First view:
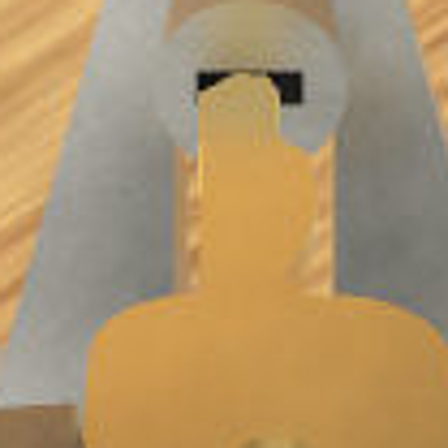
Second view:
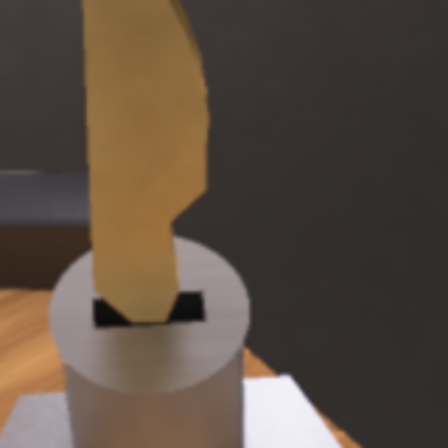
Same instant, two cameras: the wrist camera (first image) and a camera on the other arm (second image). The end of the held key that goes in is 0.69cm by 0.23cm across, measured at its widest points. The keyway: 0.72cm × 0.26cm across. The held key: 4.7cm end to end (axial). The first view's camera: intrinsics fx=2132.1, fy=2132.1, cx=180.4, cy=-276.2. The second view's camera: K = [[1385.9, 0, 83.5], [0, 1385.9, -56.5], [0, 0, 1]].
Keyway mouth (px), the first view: [249, 88]
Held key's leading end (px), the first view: [249, 89]
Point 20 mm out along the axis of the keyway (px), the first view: [243, 245]
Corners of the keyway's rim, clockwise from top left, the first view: [195, 70], [304, 70], [304, 106], [196, 105]
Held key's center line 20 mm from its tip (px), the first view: [260, 243]
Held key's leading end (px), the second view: [148, 308]
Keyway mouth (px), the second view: [148, 310]
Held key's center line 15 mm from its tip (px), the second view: [147, 130]
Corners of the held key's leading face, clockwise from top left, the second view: [131, 294], [163, 294], [165, 321], [132, 322]
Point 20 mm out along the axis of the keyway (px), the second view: [130, 70]
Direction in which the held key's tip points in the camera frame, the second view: [0.03, 0.83, 0.56]
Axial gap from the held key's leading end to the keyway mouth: 0 mm
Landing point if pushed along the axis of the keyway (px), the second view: [148, 310]
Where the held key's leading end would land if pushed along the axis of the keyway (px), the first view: [249, 88]
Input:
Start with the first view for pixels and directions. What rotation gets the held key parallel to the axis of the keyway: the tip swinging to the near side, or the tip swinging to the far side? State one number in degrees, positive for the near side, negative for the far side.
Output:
1
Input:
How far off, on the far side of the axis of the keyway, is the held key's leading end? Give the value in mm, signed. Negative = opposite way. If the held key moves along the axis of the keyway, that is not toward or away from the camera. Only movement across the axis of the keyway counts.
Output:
0
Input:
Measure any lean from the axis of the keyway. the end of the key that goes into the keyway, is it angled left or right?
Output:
left
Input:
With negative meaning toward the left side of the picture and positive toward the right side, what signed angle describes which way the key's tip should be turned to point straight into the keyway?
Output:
+3°
